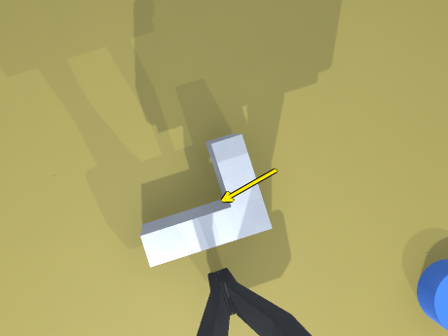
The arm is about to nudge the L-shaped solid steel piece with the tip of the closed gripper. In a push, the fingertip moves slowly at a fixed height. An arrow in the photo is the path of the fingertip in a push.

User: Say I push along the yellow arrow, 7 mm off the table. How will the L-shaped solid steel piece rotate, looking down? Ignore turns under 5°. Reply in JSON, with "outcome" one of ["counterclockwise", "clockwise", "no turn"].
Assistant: {"outcome": "no turn"}
